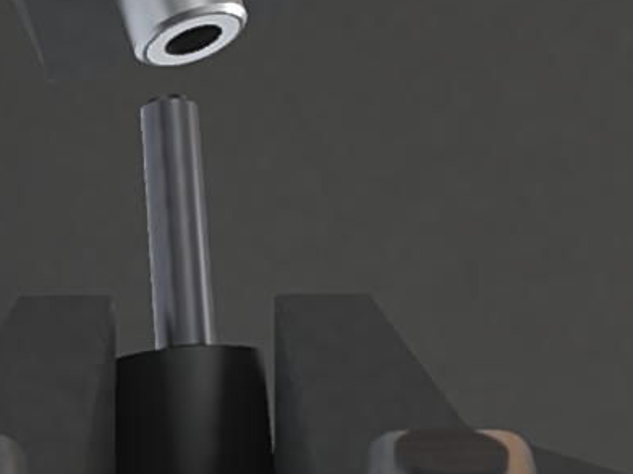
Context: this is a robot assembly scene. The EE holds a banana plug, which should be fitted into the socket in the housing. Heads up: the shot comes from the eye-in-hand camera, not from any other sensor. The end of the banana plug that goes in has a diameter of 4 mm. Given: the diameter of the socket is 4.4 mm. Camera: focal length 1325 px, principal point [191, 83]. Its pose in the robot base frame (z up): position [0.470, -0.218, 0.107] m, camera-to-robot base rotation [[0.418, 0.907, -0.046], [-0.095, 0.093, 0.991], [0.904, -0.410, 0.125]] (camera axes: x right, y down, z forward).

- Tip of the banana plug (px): [168, 100]
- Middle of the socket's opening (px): [193, 39]
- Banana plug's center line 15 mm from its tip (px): [183, 312]
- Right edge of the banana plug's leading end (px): [188, 98]
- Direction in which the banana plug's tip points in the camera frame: [-0.07, -0.94, 0.34]
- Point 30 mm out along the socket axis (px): [348, 450]
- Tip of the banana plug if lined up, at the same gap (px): [209, 83]
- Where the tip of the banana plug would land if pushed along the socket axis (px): [152, 57]
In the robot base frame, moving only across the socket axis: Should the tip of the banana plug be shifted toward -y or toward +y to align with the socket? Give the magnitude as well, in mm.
1 mm -y
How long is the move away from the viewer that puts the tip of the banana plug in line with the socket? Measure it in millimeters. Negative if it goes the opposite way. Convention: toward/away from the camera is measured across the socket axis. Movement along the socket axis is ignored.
0
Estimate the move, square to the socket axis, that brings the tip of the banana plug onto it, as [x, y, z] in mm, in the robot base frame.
[0.1, -0.8, 3.1]
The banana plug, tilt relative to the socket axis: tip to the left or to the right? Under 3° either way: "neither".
Right
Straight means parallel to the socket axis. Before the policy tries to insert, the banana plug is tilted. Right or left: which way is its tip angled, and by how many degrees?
Right, 15 degrees
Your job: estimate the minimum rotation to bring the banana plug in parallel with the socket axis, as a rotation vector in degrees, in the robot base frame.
[-5, -14, -2]
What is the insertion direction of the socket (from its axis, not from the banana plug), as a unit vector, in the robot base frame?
[-0.94, 0.32, 0.11]
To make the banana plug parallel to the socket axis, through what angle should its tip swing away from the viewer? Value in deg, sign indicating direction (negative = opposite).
1
